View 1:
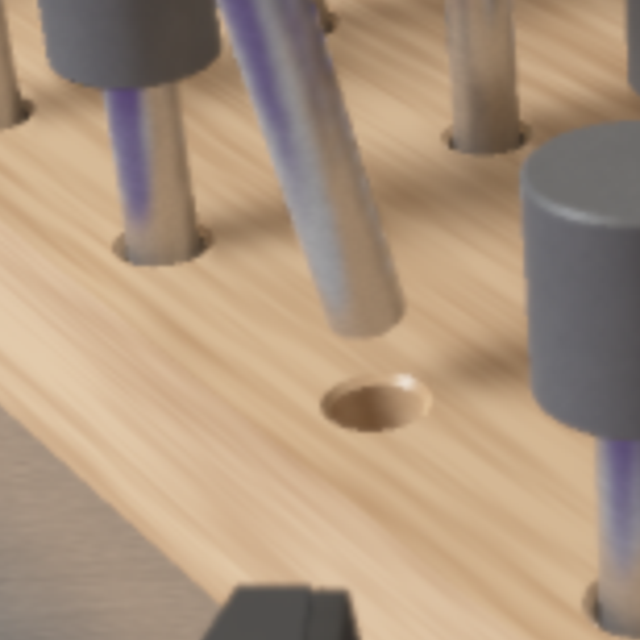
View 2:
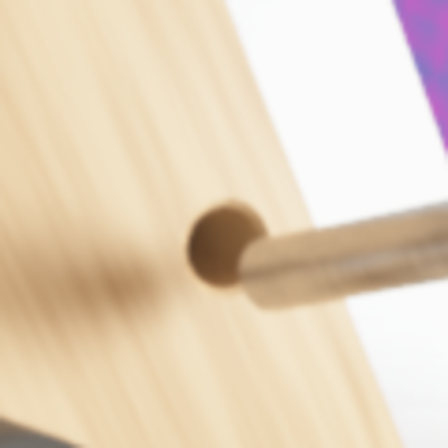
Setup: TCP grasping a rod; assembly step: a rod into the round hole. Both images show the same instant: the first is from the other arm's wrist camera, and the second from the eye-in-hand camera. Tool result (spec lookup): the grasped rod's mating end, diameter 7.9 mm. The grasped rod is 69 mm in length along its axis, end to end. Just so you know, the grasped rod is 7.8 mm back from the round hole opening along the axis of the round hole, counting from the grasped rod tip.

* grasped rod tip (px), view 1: [369, 318]
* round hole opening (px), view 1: [376, 402]
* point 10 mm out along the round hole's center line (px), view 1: [368, 313]
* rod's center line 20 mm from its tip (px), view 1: [316, 157]
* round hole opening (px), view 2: [227, 247]
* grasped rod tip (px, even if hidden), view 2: [263, 276]
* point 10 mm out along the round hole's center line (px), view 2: [276, 250]
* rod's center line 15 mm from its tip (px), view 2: [365, 256]
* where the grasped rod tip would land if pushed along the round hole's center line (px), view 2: [225, 272]
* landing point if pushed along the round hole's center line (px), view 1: [375, 387]
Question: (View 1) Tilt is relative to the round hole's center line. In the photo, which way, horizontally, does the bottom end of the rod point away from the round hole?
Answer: Right
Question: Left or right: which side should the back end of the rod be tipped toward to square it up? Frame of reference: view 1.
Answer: Right
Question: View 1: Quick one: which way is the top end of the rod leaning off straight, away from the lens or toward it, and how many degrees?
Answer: Toward the lens, 11.0°
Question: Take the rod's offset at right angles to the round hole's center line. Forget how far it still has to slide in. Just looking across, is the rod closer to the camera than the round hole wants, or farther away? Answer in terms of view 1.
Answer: farther away
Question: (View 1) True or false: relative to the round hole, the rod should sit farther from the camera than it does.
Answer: False
